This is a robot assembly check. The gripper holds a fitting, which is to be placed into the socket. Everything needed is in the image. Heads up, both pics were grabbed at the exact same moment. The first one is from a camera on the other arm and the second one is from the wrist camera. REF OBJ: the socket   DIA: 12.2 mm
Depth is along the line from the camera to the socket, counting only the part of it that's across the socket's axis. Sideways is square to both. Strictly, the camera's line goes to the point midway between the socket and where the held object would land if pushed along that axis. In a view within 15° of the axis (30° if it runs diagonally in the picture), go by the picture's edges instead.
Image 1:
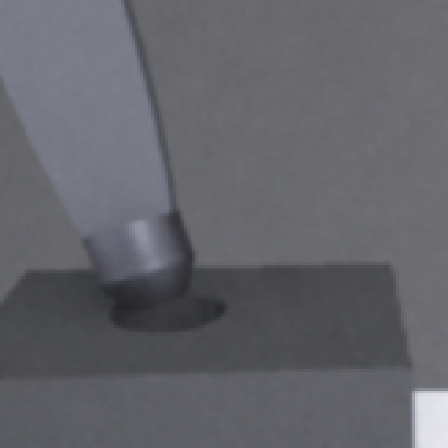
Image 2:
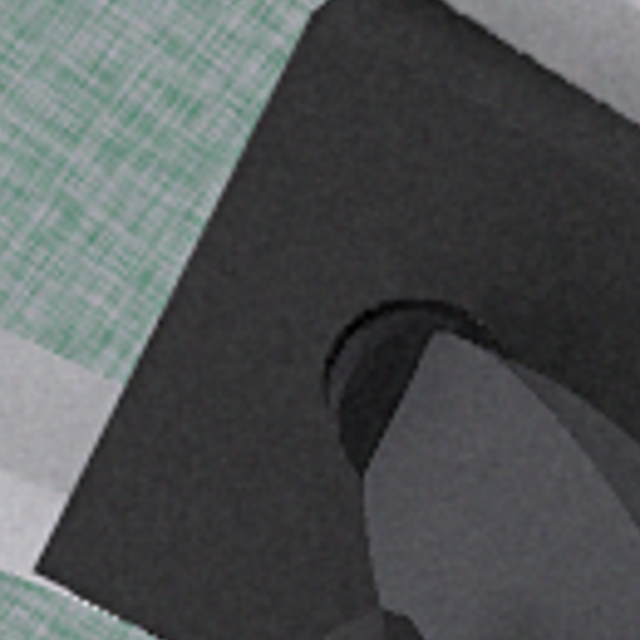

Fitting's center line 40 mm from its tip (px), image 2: (546, 596)

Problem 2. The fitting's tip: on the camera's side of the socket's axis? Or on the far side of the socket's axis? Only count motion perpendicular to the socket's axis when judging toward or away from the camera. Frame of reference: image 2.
Camera's side
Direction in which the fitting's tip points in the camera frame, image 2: [-0.26, -0.08, 0.96]

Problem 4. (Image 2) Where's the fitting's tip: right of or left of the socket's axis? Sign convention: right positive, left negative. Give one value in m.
-0.0013
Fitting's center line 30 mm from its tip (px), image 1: (63, 30)
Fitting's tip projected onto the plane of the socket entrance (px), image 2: (405, 370)
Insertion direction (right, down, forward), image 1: [-0.01, 0.91, 0.41]
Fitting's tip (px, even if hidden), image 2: (401, 378)
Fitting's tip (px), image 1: (158, 304)
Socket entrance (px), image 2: (418, 388)
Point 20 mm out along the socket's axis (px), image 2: (352, 524)
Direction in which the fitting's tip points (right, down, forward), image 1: [0.29, 0.94, 0.18]
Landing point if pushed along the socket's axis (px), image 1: (159, 315)

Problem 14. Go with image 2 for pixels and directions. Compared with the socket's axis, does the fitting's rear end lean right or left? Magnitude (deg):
Right, 15°

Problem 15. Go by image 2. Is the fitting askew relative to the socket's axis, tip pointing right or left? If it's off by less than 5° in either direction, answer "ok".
Left
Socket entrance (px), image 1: (167, 310)

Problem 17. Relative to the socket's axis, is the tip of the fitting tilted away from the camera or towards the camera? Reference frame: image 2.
Away

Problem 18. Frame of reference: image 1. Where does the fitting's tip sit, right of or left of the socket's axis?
Left
